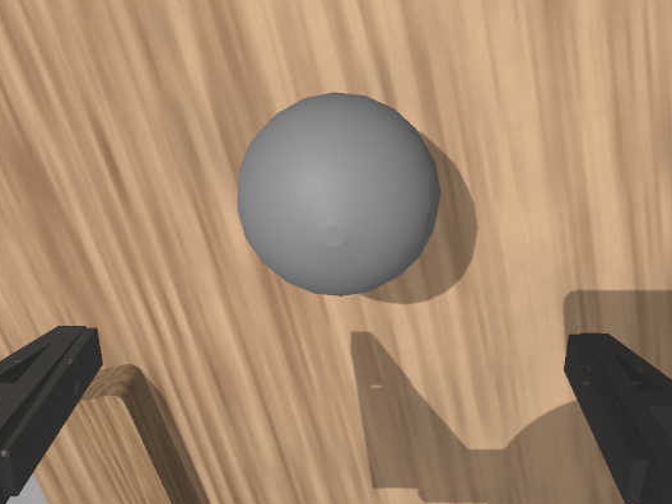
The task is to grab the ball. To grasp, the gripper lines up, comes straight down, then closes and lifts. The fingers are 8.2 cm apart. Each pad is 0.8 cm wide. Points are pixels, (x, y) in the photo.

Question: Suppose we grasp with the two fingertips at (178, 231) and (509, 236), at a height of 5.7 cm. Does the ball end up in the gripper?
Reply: No
